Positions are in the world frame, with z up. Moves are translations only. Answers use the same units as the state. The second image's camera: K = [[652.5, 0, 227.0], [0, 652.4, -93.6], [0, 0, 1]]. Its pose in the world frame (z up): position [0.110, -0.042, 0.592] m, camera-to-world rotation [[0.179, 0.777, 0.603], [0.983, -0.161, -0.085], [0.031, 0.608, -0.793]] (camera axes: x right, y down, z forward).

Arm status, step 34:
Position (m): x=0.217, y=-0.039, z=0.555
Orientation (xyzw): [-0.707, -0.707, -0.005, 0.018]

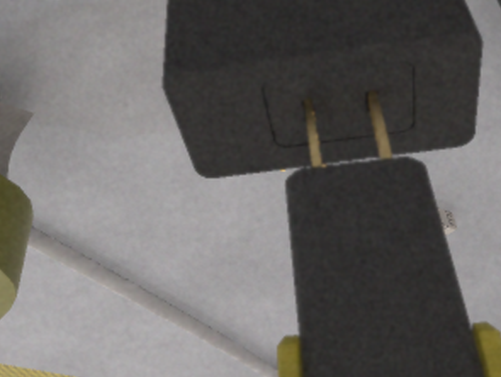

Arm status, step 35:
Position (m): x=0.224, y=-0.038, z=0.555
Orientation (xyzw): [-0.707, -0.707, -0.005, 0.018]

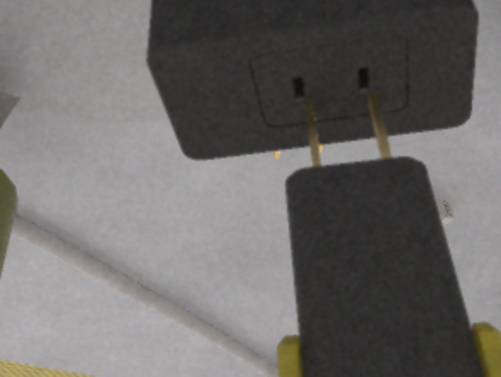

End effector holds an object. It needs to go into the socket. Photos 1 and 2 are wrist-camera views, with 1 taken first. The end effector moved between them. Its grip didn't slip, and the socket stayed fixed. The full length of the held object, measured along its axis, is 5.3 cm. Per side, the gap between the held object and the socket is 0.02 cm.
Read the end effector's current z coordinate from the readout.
0.555
